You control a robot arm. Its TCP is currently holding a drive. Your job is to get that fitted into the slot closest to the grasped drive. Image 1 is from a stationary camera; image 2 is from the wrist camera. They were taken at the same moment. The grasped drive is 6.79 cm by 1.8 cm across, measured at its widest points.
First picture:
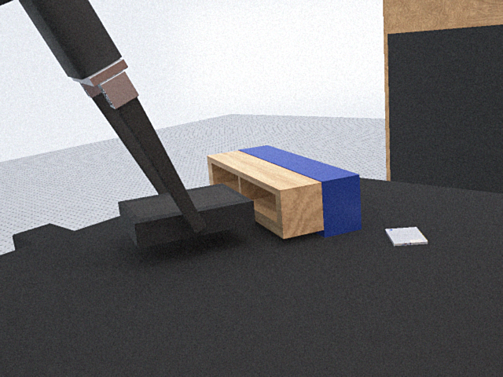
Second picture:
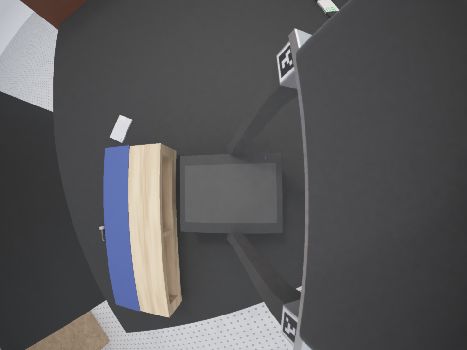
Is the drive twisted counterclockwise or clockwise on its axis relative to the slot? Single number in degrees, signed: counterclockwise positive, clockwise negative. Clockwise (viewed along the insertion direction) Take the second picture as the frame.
0.0
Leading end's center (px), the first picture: (238, 202)
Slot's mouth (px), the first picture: (257, 198)
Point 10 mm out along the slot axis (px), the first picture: (245, 200)
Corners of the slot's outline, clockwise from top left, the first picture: (239, 176), (275, 194), (277, 223), (241, 201)
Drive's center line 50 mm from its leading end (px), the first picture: (177, 213)
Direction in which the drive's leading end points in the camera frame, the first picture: [0.92, -0.17, 0.36]
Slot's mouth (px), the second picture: (167, 193)
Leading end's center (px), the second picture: (183, 193)
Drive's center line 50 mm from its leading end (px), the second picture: (236, 193)
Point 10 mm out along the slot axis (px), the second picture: (176, 193)
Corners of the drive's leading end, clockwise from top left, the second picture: (180, 156), (186, 159), (187, 227), (180, 230)
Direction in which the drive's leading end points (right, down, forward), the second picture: [-0.99, 0.02, 0.12]
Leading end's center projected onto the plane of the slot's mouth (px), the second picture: (167, 193)
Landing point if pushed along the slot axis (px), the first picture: (257, 198)
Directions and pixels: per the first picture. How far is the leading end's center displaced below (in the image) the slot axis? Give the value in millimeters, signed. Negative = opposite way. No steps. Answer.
0.0
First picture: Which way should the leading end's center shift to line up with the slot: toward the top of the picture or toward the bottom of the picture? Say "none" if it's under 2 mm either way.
none
